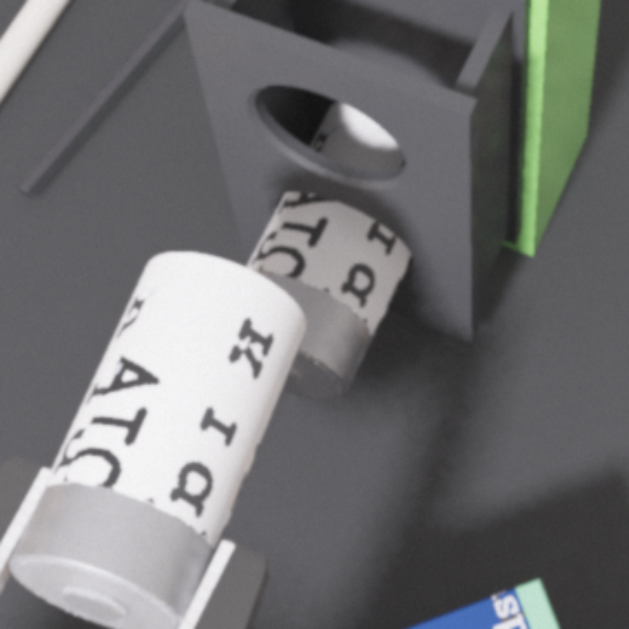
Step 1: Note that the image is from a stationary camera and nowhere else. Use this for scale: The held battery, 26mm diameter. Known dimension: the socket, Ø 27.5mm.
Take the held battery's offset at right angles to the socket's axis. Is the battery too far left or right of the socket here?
left
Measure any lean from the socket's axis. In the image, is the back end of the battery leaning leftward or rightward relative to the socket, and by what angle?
Rightward, 4°
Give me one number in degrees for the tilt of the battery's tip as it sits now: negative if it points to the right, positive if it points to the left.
+4°
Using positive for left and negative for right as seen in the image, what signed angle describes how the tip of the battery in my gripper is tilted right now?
4°
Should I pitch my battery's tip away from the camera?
No.
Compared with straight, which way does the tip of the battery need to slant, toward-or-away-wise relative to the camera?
Toward the camera
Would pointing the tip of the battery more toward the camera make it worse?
No
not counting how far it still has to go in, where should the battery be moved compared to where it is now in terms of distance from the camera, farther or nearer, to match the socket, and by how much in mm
farther, 8.2 mm
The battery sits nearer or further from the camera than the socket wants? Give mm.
Nearer, 8.2 mm.
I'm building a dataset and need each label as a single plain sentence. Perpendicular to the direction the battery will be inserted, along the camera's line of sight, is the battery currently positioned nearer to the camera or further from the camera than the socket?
It is positioned nearer to the camera.
